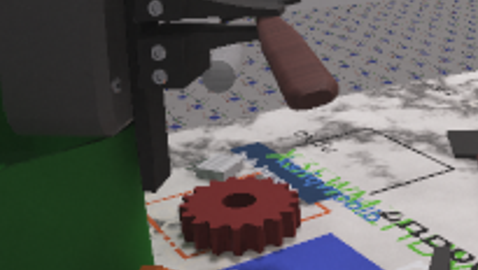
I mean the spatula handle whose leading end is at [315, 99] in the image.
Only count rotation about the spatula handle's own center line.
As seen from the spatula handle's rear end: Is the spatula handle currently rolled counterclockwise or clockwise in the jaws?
clockwise
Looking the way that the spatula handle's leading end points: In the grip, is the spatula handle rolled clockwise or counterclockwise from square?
clockwise
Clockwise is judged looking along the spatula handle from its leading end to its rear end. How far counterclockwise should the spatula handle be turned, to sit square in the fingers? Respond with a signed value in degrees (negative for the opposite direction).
-12
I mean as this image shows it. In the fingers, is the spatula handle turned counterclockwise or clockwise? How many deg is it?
counterclockwise, 12 degrees
